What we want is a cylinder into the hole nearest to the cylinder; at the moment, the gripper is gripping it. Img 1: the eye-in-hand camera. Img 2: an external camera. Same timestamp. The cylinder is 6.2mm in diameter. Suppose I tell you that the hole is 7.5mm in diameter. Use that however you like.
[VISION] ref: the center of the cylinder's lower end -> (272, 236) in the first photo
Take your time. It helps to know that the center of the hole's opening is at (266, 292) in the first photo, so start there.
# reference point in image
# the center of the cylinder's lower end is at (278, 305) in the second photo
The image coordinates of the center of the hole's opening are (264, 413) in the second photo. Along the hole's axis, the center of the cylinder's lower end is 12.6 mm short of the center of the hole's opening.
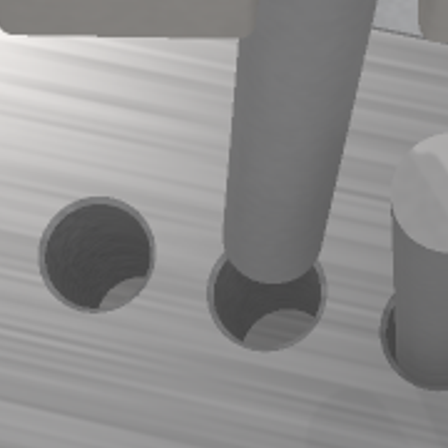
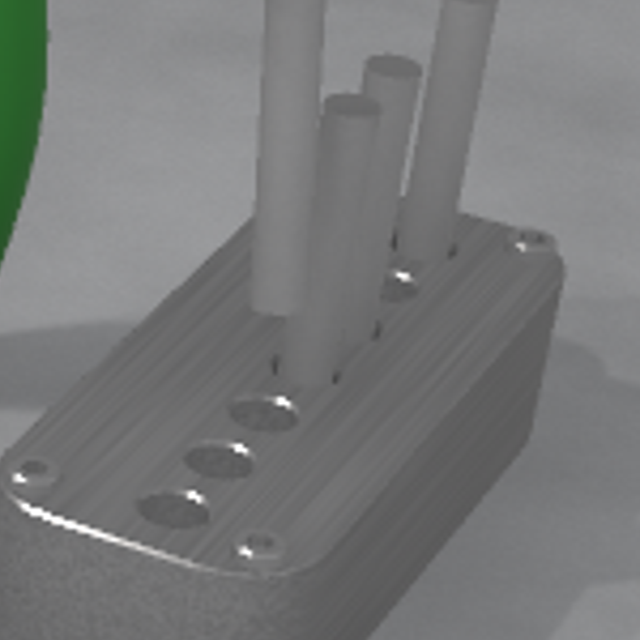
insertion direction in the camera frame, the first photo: [0.11, 0.10, 0.99]
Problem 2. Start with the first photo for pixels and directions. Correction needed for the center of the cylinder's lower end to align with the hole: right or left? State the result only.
left
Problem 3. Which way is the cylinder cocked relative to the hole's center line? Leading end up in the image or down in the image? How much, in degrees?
down, 7°
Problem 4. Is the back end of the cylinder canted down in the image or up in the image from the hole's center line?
up
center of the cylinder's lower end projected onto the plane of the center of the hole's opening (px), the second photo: (261, 406)
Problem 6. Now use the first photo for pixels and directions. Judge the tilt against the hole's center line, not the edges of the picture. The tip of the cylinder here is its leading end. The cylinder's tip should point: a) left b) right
b
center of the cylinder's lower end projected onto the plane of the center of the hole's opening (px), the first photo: (286, 285)
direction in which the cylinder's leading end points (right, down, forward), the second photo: [0.03, 0.90, 0.42]
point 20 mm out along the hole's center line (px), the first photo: (240, 210)
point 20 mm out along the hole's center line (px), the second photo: (291, 250)
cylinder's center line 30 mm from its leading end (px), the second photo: (293, 33)
